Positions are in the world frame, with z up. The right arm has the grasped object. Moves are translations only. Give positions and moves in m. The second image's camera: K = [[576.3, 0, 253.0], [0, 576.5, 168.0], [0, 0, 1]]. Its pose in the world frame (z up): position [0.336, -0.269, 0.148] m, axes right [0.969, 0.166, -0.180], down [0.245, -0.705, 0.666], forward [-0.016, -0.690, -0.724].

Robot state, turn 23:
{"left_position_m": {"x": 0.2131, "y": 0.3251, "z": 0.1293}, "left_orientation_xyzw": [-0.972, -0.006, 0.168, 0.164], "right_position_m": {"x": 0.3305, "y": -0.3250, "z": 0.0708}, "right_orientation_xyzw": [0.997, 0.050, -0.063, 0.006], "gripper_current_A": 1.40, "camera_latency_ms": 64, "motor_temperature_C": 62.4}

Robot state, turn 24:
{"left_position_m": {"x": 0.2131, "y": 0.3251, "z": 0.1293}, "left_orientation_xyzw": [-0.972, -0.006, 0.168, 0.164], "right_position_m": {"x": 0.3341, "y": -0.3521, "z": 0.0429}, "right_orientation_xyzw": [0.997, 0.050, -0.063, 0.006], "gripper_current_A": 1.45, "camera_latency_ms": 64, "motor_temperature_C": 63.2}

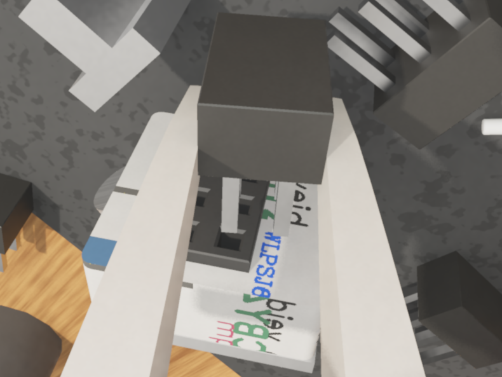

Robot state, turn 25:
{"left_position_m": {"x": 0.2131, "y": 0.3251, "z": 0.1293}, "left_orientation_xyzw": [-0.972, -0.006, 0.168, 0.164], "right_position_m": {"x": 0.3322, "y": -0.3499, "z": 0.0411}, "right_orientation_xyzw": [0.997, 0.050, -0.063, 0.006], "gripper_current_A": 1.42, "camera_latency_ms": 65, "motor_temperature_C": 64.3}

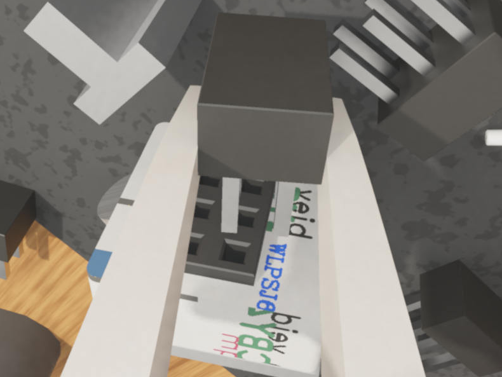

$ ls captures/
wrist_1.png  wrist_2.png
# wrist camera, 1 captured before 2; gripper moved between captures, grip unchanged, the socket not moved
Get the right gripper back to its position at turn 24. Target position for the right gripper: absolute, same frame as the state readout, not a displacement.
{"x": 0.3341, "y": -0.3521, "z": 0.0429}
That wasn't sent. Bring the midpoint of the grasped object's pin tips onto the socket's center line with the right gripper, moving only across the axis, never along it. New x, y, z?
{"x": 0.3233, "y": -0.3508, "z": 0.0409}
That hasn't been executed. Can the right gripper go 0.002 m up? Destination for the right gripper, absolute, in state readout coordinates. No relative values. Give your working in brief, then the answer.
Now at {"x": 0.3322, "y": -0.3499, "z": 0.0411}
Move by {"x": 0.0000, "y": 0.0000, "z": 0.0020}
x: 0.3322 + 0.0000 = 0.3322
y: -0.3499 + 0.0000 = -0.3499
z: 0.0411 + 0.0020 = 0.0431
So: {"x": 0.3322, "y": -0.3499, "z": 0.0431}
